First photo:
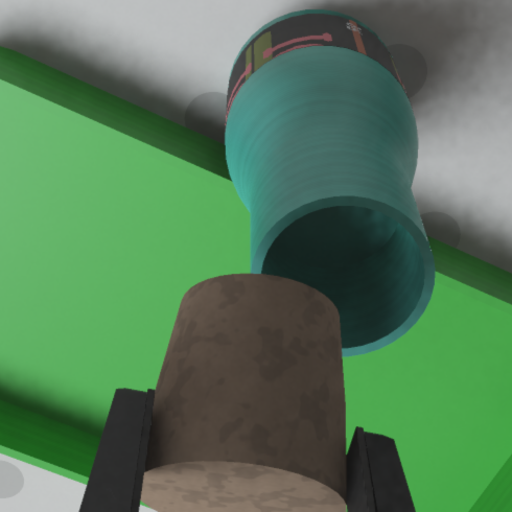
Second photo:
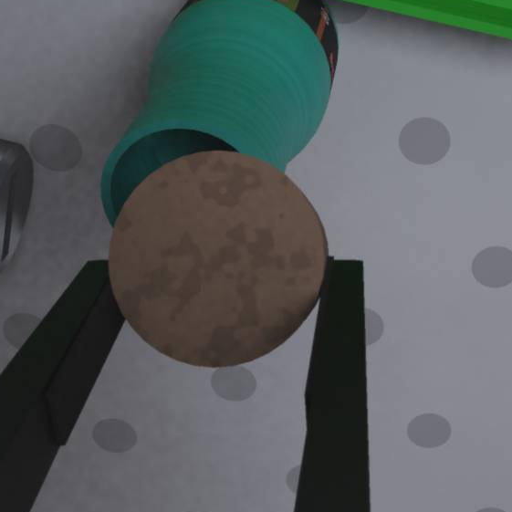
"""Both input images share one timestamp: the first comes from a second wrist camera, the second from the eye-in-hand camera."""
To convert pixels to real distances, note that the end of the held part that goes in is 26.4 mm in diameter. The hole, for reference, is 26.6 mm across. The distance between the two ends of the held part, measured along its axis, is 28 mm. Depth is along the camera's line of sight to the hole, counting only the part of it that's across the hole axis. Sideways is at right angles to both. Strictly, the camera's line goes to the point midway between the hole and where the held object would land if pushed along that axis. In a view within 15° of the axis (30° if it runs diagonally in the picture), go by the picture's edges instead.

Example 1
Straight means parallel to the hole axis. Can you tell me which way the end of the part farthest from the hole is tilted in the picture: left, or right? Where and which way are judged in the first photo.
Left

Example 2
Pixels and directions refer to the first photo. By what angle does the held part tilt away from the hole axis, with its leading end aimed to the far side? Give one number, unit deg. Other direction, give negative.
-30

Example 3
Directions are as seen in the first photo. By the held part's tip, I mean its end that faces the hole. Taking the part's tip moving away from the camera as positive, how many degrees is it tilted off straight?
-30°

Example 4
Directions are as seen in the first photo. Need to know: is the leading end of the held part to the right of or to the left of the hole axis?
left

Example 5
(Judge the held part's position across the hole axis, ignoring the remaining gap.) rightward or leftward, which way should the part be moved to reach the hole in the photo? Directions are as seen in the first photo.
rightward

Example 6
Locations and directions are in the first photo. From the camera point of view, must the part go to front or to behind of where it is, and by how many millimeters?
To behind, 6 mm
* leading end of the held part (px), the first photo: (259, 314)
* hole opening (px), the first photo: (342, 279)
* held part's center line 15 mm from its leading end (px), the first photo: (249, 410)
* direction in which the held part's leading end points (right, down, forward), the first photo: [0.10, -0.84, 0.54]
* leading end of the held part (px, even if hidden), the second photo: (254, 258)
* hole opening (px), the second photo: (187, 199)
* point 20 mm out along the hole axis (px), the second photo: (160, 257)
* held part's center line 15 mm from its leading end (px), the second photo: (235, 258)
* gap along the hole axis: 18 mm
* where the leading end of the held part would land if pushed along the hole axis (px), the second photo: (269, 206)
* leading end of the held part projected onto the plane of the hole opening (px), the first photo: (258, 255)

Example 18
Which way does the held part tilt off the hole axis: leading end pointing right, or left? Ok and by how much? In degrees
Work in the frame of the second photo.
right, 12°

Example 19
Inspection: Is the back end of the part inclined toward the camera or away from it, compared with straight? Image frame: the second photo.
The back end is inclined 28° toward the camera.

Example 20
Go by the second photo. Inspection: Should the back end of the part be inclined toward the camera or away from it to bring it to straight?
The back end should be inclined 28° away from the camera.
